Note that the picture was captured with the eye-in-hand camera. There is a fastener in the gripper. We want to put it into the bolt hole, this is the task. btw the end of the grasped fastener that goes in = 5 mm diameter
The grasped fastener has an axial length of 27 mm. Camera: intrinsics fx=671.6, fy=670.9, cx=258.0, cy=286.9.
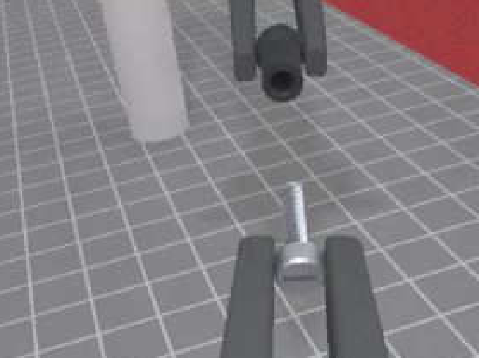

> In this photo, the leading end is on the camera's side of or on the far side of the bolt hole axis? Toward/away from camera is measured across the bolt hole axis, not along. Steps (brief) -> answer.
Leading end at [292, 190], bolt hole at [282, 83]
Gap along the axis ≈ 54.8 mm
Pushed straight in, it lands at [282, 72]
Its miss has a component of 10.6 px towards the camera
Scale that way ≈ 3.45 px/mm
Offset = 10.6 / 3.45 = 3.1 mm
Answer: Camera's side
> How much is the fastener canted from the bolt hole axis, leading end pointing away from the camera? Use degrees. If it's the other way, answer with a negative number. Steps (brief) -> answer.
If it were straight, the fastener would be seen about 35° from end-on
It's seen about 37° from end-on
Its back end leans 37 - 35 = 2° away from the camera, so its leading end points towards the camera
Answer: -2
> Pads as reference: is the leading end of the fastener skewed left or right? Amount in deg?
Left, 3 degrees
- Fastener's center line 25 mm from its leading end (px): [300, 272]
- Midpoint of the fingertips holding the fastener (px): [299, 252]
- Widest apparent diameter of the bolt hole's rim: 22 px
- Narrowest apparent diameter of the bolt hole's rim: 21 px
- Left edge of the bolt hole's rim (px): [271, 84]
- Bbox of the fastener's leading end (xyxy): [281, 181, 304, 199]
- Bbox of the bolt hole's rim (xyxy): [271, 72, 293, 93]
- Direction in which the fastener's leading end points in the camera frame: [-0.02, -0.70, 0.71]
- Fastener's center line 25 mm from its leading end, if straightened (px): [300, 269]
